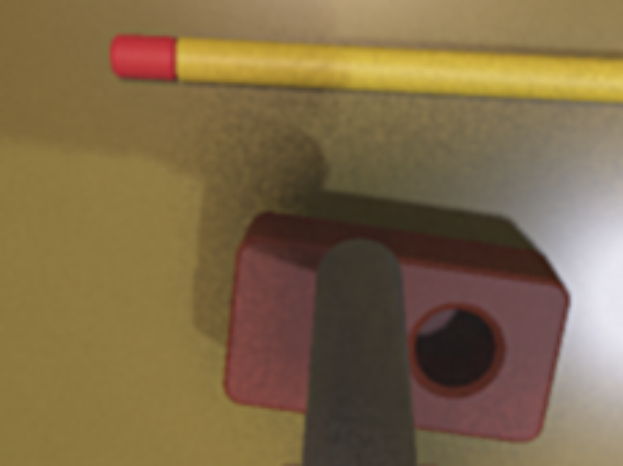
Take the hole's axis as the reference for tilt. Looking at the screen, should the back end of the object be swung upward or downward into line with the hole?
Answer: upward
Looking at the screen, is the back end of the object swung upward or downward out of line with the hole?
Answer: downward
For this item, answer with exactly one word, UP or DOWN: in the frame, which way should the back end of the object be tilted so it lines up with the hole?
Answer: UP
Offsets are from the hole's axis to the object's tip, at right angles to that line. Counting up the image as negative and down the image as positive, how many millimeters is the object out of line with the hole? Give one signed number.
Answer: -18 mm
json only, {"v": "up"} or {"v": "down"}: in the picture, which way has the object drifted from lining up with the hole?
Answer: {"v": "up"}
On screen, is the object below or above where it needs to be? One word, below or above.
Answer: above
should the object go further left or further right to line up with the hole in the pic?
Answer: further right
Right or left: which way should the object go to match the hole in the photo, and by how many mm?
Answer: Right, 19 mm
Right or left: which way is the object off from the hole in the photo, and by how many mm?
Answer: Left, 19 mm
